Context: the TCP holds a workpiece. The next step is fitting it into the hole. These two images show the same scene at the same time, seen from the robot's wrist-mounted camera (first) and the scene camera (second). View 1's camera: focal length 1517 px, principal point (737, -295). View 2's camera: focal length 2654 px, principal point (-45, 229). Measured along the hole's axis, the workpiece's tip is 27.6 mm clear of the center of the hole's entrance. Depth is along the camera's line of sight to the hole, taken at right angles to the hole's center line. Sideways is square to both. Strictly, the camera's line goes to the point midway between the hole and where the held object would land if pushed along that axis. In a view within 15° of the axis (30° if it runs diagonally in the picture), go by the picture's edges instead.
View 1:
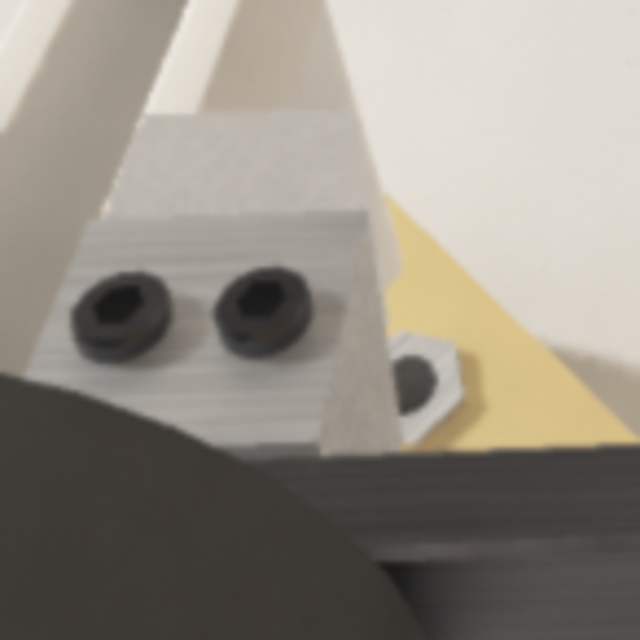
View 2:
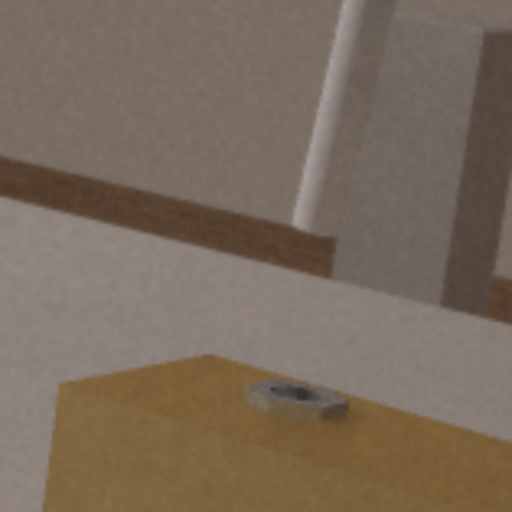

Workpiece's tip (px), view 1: (370, 265)
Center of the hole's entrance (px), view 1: (406, 384)
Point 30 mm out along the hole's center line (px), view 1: (365, 273)
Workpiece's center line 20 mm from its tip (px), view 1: (346, 192)
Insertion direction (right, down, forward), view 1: [0.04, 0.77, 0.64]
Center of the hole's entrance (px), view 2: (297, 393)
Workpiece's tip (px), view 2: (317, 228)
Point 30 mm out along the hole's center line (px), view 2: (324, 218)
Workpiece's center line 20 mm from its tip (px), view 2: (344, 113)
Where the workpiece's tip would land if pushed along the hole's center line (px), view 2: (292, 389)
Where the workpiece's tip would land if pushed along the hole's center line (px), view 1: (407, 367)
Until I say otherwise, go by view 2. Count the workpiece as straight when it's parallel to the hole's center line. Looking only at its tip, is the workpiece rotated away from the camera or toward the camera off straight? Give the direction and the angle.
Away from the camera, 4.0°
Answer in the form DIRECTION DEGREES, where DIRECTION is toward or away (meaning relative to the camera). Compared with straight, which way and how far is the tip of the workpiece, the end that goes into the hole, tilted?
away 4.0
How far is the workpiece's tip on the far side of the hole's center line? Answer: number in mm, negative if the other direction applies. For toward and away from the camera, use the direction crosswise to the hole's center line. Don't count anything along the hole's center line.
2.4
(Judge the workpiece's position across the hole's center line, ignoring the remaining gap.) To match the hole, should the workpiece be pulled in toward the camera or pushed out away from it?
Pulled in
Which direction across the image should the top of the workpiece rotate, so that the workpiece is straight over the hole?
Left
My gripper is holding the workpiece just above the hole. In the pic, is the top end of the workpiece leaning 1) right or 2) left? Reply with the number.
1
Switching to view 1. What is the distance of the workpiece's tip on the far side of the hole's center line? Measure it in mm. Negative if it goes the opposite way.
2.3
